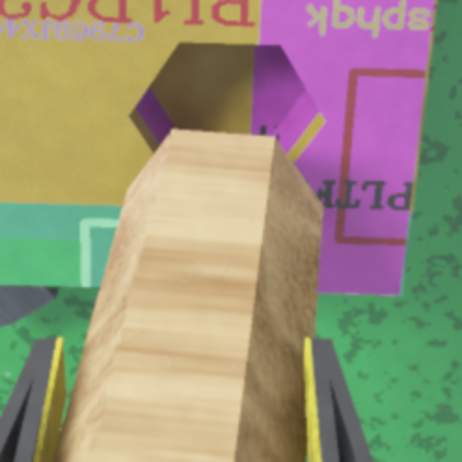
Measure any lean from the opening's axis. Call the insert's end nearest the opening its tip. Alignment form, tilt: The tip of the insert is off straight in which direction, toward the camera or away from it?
The tip is off straight by 9° toward the camera.
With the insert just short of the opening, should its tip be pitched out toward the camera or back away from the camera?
Back away from the camera
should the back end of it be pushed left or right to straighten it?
right
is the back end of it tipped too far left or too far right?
left
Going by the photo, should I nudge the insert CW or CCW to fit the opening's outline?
Nudge it 2° CW.
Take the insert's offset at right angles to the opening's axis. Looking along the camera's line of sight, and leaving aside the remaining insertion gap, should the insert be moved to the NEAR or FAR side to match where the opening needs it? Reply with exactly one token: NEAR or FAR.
NEAR
